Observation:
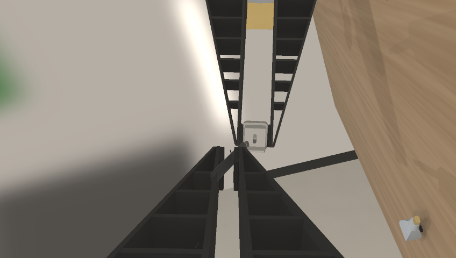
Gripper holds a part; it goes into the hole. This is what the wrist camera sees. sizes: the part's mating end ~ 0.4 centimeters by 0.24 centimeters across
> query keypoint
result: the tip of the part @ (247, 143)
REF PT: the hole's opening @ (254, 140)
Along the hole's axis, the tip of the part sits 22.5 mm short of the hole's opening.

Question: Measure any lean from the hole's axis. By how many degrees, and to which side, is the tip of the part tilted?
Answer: 5.8° to the right
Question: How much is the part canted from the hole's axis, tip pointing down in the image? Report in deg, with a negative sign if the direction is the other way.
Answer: 4.5
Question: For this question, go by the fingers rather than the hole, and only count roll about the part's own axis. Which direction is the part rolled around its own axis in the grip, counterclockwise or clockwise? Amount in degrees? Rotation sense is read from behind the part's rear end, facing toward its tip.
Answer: Can't tell exactly from this view: somewhere between 0.0° and 42.0° counterclockwise. A closer look or another angle would help.
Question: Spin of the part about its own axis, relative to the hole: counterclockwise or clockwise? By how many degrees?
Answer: Unclear from this view: probably between 2.0° counterclockwise and 44.0° counterclockwise. I'd look again from closer, or from another side.
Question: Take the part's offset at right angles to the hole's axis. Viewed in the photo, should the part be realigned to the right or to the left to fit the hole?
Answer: Right
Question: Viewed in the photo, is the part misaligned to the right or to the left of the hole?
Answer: Left
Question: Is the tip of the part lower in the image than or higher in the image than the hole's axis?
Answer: Higher
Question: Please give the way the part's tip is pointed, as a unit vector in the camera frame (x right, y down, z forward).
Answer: [0.19, -0.11, 0.97]
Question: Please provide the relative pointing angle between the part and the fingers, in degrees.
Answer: 18.4°
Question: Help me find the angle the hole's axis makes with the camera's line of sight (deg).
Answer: 12.7°
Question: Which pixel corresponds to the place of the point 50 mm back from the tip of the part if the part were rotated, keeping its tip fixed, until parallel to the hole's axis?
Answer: (242, 168)
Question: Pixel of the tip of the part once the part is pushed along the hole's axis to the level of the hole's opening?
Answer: (248, 136)
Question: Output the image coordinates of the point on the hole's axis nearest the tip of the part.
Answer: (253, 148)
